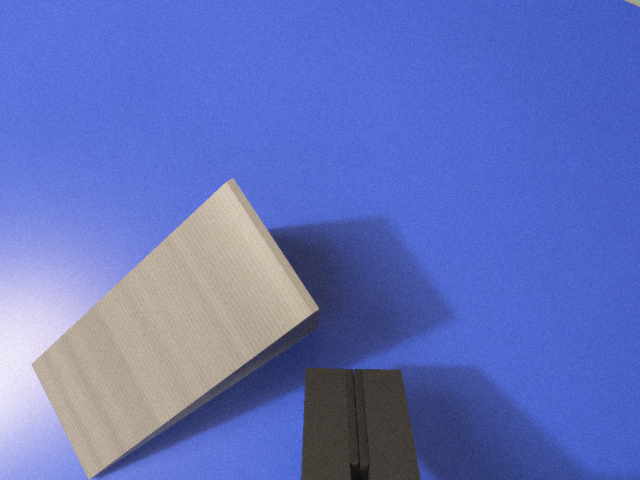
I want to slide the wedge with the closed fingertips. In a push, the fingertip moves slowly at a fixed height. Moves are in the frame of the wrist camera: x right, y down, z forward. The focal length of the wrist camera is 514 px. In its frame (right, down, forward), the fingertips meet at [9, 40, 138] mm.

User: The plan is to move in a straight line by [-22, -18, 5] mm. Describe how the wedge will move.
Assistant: It slides, and turns counterclockwise by about 15° (seen from above).
